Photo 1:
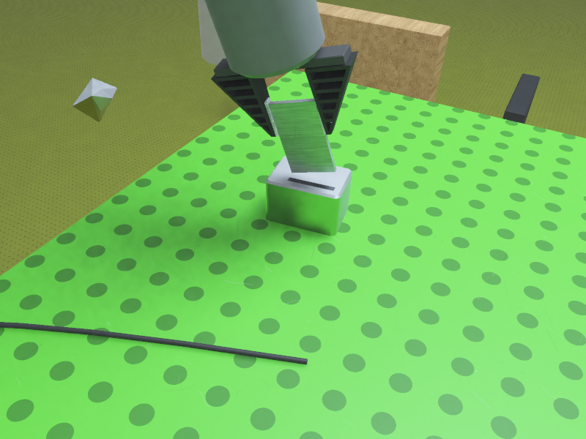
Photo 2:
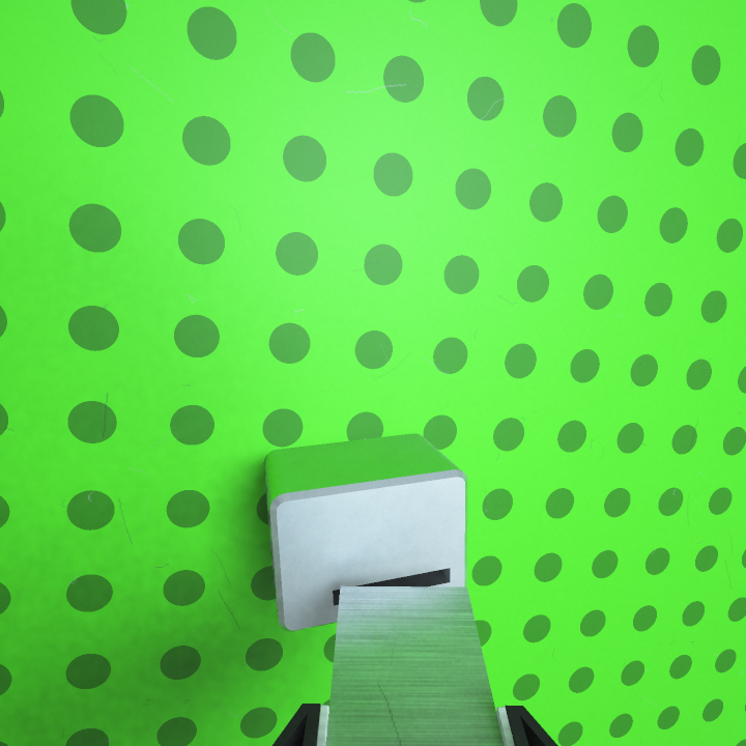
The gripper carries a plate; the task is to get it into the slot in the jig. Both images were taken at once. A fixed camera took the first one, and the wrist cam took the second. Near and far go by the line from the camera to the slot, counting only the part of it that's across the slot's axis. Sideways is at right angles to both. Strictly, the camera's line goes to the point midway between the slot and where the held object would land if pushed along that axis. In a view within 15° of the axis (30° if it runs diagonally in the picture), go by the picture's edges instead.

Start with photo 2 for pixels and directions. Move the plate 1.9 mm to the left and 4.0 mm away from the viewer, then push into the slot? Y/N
No. Tilt the plate's tail end 18 degrees to the right and 2 degrees toward the viewer, pivoting on its tip. Then make that move, and slide it straight in.
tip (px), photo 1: [313, 171]
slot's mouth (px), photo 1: [311, 183]
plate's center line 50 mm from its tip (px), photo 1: [296, 113]
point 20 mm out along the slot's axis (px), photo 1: [312, 160]
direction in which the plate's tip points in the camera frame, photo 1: [0.27, 0.73, 0.63]
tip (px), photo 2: [403, 591]
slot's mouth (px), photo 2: [393, 586]
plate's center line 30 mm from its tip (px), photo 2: [410, 696]
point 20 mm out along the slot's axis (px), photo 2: [416, 633]
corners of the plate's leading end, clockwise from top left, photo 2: [340, 585], [467, 586], [466, 596], [340, 595]
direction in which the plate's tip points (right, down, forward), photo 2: [0.01, -0.34, 0.94]
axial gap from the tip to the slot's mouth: 8.8 mm
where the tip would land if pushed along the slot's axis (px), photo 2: [394, 572]
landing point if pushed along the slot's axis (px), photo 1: [313, 181]
